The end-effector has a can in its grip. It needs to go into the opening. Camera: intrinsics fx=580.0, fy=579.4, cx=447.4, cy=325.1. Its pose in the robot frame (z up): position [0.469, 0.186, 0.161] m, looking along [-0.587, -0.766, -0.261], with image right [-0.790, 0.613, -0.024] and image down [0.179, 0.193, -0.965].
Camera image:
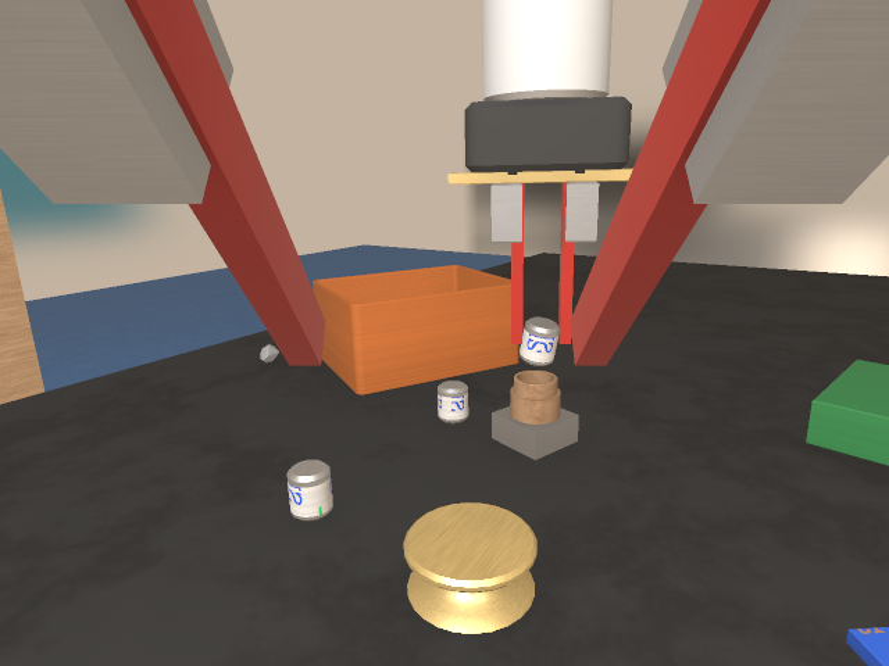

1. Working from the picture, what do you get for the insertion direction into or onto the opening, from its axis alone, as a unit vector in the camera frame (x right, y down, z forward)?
[0.02, 0.96, 0.26]
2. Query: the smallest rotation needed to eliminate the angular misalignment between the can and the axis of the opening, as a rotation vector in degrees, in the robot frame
[12, 1, 0]
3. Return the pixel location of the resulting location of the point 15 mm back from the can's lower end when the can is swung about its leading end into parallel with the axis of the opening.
[535, 335]
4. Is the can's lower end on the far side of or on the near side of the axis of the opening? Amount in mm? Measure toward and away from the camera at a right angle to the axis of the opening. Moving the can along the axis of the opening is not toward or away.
Can't tell exactly from this view: somewhere between 0 mm and 11 mm to the far side. A closer look or another angle would help.
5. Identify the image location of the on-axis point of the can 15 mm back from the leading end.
[540, 336]
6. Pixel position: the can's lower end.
[535, 359]
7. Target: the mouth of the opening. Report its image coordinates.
[535, 377]
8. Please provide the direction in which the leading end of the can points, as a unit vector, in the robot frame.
[0.02, -0.22, -0.98]
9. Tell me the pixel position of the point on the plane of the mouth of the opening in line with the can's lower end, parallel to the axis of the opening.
[535, 375]
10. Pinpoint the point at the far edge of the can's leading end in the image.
[535, 353]
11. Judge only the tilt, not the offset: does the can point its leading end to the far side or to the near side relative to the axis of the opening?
Far side
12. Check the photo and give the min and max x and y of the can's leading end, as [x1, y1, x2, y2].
[522, 353, 549, 366]
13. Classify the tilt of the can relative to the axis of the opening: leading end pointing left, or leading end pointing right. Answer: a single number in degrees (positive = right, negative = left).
-10
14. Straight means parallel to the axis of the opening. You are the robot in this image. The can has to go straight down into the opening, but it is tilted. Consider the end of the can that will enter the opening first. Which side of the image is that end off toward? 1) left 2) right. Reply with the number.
1
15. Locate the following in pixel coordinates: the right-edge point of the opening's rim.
[554, 377]
